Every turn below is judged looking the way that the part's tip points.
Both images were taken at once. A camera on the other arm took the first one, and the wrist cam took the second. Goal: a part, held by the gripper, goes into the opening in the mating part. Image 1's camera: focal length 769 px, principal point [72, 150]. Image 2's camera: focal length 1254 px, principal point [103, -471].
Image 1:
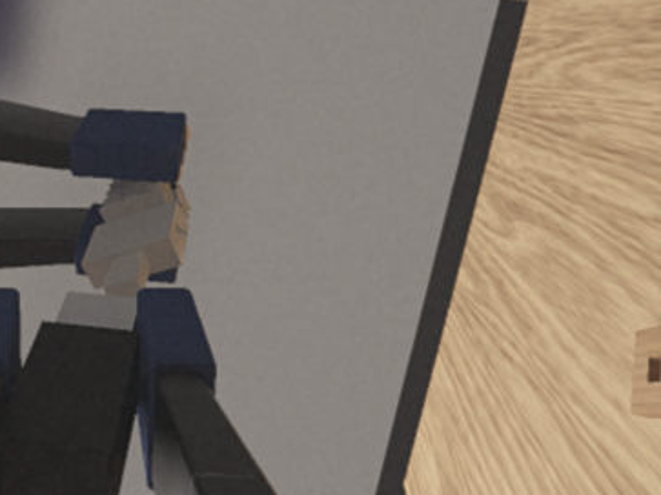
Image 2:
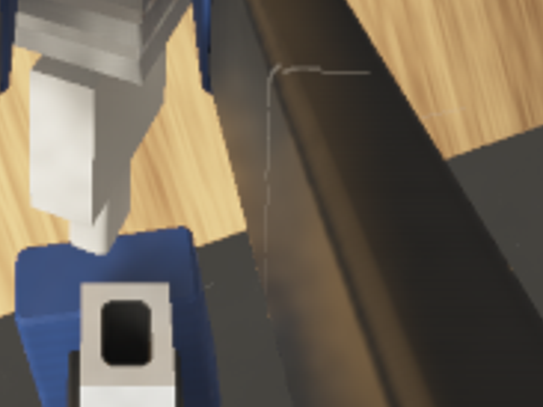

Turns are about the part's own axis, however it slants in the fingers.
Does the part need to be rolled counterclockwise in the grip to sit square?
yes
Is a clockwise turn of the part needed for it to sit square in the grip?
no
